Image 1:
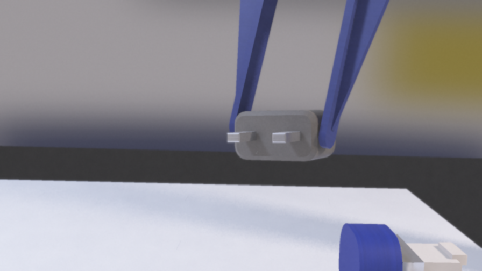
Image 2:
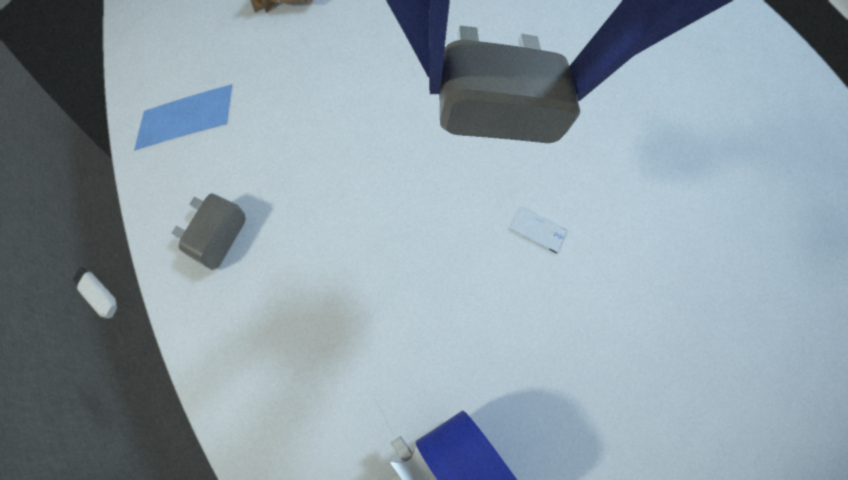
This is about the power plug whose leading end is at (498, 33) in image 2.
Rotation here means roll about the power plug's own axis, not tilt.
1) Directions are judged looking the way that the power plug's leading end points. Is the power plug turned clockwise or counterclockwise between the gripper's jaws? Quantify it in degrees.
6.0° clockwise
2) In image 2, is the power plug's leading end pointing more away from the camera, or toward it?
Away
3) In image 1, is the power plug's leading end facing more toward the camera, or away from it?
Toward
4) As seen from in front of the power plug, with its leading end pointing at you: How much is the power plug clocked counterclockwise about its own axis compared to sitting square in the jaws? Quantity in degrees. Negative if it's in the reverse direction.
+6.0
